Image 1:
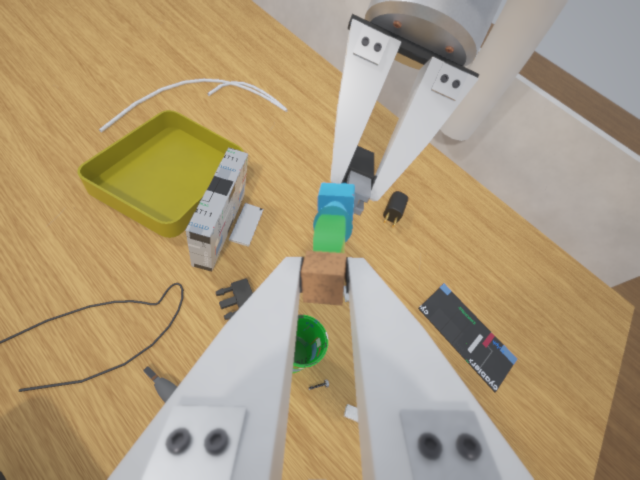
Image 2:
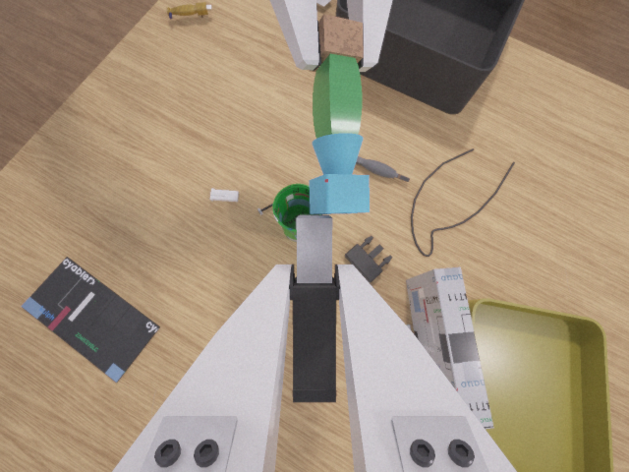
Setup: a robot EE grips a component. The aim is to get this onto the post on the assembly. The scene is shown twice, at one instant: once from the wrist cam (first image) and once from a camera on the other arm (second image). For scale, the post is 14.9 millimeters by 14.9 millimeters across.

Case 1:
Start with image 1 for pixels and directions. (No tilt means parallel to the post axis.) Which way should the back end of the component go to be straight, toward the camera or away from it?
Toward the camera, by 3°.
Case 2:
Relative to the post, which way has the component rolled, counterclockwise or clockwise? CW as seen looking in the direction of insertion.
Counterclockwise
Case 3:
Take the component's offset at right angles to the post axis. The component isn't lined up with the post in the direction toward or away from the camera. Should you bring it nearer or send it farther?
Farther
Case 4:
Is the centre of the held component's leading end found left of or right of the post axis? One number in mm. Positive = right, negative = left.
-10.6
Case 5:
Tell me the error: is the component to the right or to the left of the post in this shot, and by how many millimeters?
To the left, 10.6 millimeters
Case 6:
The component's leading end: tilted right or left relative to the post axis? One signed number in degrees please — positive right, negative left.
-1
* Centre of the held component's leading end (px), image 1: (337, 198)
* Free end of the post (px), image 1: (354, 202)
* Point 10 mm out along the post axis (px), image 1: (353, 210)
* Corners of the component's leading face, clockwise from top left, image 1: (320, 182), (355, 183), (353, 213), (321, 211)
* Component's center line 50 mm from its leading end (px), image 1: (329, 248)
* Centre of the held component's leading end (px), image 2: (338, 213)
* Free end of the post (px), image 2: (314, 215)
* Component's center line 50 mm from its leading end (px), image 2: (335, 97)
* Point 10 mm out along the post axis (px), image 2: (314, 192)
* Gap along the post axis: 0.8 mm
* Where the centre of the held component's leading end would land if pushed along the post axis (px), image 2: (338, 215)
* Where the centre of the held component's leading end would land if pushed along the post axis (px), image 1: (337, 197)
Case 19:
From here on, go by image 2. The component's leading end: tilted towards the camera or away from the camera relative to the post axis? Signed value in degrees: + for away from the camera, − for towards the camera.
-3
